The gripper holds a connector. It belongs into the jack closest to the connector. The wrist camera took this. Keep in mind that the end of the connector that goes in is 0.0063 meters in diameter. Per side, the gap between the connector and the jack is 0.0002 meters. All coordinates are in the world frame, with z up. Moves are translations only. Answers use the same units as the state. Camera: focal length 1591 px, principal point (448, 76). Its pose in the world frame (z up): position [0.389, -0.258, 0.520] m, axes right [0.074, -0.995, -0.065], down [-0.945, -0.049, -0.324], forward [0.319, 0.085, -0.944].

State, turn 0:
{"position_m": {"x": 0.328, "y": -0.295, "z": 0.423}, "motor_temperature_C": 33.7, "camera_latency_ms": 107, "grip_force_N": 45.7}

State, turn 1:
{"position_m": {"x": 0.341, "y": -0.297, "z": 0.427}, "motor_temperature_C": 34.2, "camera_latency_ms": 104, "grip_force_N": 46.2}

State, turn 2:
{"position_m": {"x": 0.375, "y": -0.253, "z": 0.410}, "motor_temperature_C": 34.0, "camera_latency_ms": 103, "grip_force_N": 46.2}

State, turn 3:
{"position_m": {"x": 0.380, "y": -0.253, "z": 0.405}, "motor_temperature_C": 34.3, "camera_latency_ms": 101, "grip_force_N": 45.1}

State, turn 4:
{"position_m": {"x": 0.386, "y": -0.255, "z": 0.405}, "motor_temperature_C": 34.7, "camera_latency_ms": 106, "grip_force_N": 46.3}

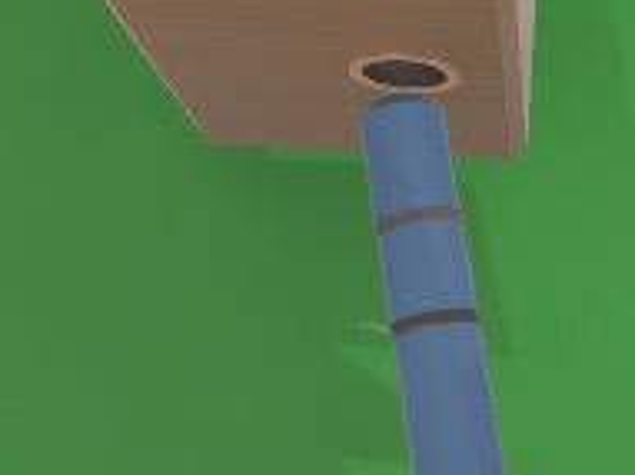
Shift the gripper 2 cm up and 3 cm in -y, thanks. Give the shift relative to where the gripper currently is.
{"x": 0.000, "y": -0.030, "z": 0.020}
